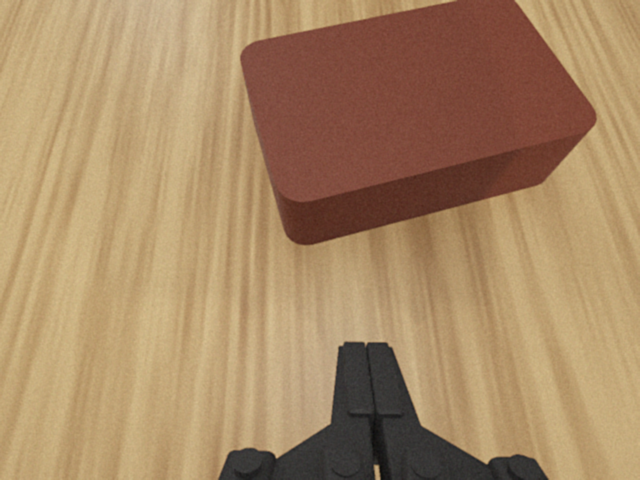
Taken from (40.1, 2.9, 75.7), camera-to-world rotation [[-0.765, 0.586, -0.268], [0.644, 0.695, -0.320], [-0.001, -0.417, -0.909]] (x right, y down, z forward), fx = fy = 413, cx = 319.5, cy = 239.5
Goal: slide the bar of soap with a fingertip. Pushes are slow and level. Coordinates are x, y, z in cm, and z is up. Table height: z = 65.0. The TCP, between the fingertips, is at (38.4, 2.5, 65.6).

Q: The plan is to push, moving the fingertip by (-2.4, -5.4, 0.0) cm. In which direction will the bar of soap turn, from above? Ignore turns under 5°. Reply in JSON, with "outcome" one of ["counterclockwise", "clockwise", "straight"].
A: {"outcome": "clockwise"}
